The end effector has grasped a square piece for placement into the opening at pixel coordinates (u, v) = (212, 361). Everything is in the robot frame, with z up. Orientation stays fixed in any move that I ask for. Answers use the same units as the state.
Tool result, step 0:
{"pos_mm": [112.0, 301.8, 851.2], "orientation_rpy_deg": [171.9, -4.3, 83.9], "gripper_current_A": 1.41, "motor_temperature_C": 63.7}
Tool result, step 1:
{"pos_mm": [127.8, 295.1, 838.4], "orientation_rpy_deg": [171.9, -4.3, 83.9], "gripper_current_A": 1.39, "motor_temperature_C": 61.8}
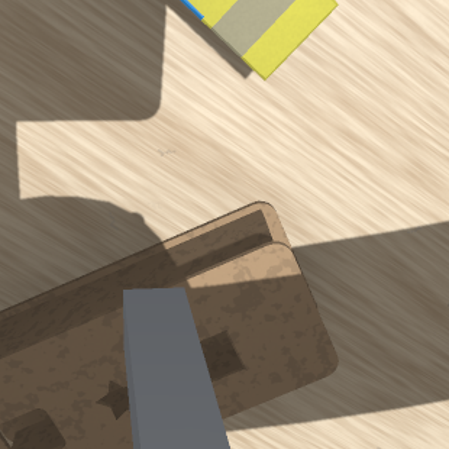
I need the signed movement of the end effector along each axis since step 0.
[15.8, -6.7, -12.8]
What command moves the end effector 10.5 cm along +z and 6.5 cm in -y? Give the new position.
[127.8, 230.1, 943.4]
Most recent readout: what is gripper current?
1.39 A
